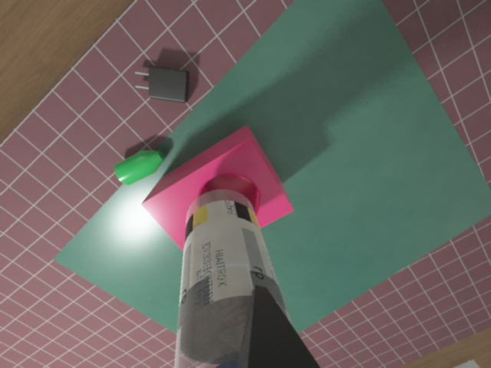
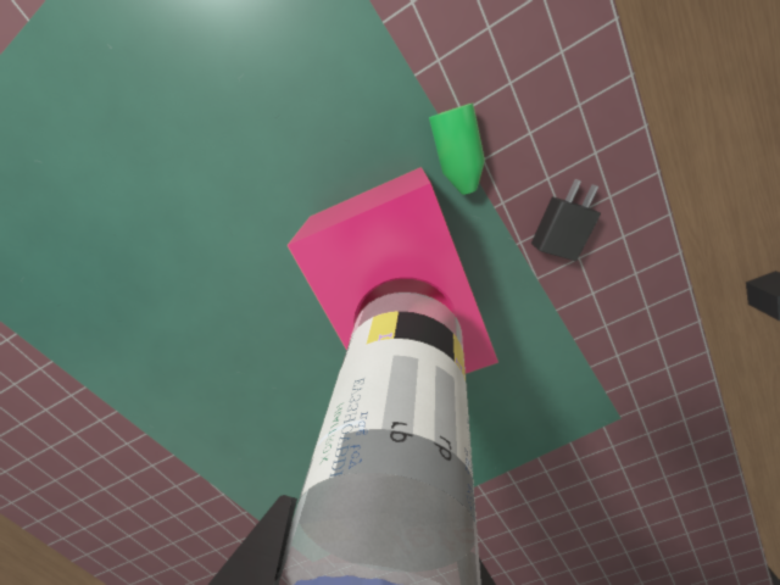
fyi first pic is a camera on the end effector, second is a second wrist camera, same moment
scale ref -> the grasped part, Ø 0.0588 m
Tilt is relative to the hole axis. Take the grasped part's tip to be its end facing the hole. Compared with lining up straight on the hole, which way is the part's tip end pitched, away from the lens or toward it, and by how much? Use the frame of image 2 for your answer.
Toward the lens, 6.3°

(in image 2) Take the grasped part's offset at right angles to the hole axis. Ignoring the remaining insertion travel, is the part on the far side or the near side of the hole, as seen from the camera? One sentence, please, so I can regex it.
It is on the near side.

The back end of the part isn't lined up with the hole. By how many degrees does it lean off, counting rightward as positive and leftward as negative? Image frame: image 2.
-6.9°

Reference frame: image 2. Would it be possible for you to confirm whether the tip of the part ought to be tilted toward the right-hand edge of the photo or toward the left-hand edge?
It ought to be tilted toward the left-hand edge.
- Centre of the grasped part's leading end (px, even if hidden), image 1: x=220, y=217
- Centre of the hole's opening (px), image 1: x=229, y=202
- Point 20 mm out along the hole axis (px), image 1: x=229, y=213
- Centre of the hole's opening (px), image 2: x=405, y=324
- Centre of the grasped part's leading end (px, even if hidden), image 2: x=407, y=336
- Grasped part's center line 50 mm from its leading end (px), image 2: x=399, y=406
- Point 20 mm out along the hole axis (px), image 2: x=406, y=342
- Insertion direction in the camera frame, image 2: [0.00, -0.42, 0.91]
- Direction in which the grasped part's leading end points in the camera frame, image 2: [0.11, -0.52, 0.85]
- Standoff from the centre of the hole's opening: 25.1 mm
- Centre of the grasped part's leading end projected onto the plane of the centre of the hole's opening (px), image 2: x=406, y=314
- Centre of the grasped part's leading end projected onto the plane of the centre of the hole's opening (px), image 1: x=222, y=203
